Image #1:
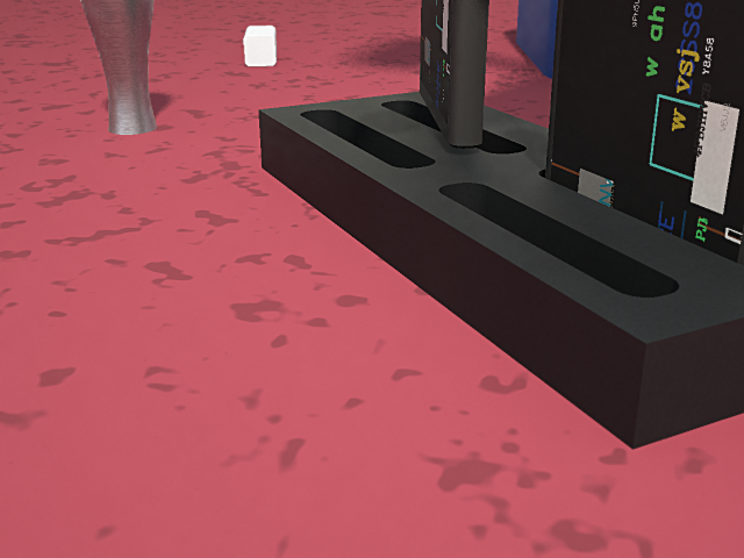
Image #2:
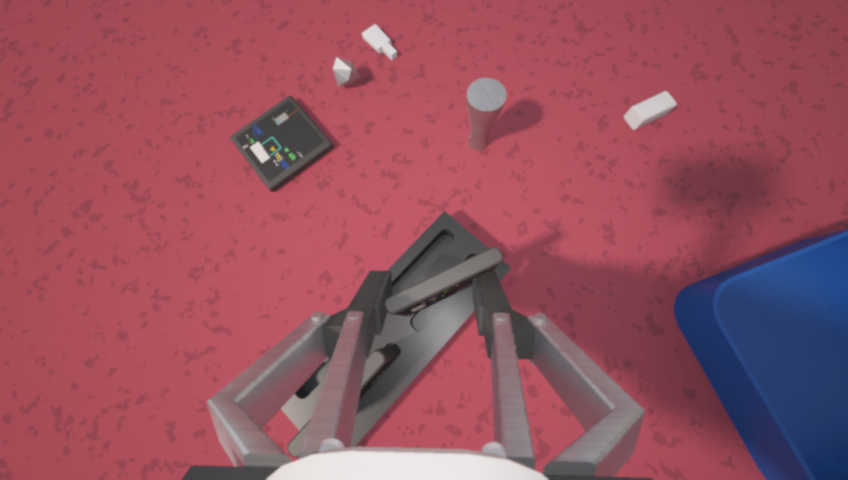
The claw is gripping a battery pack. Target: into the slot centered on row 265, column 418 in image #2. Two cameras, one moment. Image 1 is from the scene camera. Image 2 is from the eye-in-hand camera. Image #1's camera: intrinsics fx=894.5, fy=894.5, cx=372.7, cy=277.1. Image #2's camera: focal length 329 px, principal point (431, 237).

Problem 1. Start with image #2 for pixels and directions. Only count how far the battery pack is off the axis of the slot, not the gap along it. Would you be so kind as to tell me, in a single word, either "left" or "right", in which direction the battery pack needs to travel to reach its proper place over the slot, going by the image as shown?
left
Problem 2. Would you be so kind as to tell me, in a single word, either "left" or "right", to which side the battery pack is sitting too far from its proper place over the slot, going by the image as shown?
right
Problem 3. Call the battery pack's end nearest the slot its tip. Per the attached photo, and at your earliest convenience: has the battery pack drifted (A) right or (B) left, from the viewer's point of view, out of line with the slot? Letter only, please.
A
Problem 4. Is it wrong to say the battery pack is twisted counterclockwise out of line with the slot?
Yes
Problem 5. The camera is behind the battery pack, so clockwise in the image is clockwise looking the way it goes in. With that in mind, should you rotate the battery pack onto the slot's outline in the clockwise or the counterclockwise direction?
Rotate it in the counterclockwise direction.
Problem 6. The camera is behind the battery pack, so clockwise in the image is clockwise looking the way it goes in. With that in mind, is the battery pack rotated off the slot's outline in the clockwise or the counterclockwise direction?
It's rotated off in the clockwise direction.
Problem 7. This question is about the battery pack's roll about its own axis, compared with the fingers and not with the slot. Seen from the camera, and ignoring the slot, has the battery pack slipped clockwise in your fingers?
No
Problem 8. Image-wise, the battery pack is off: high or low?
Low
